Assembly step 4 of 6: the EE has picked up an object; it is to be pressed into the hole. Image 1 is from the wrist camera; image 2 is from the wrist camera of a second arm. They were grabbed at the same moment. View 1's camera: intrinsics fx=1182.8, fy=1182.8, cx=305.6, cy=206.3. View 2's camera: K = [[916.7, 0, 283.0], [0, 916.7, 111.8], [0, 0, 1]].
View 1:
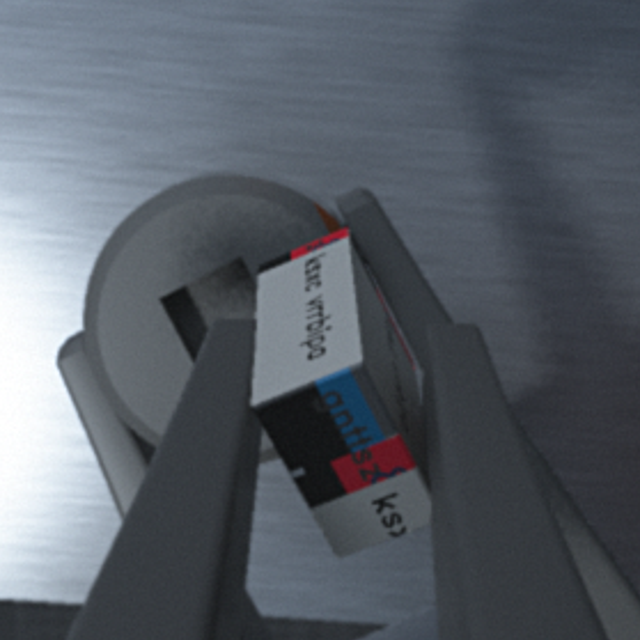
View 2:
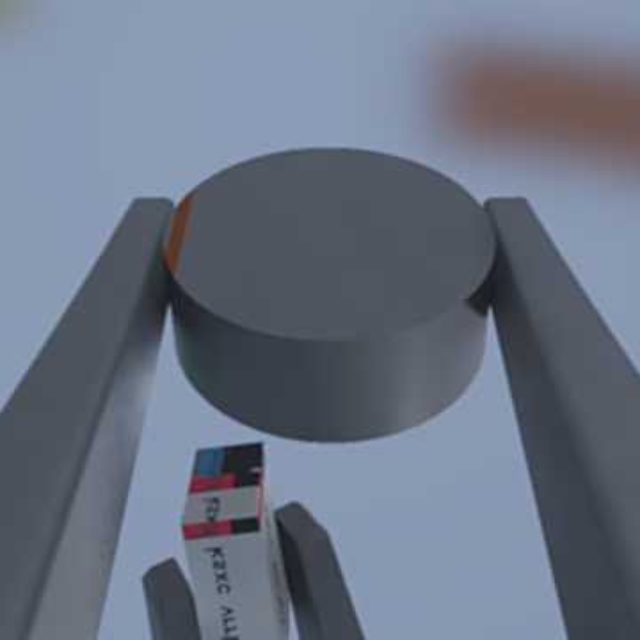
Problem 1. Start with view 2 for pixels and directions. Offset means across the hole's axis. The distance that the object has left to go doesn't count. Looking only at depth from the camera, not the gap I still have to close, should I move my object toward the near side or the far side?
Toward the near side.
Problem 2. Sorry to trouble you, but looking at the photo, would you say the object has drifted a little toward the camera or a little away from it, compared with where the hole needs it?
away
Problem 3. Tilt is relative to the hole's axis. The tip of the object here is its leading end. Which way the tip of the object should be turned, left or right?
It should be turned to the right.
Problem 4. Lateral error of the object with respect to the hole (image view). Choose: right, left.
Left
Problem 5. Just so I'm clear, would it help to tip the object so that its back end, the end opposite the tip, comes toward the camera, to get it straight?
No
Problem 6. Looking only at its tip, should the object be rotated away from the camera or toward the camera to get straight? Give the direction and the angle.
Toward the camera, 17°
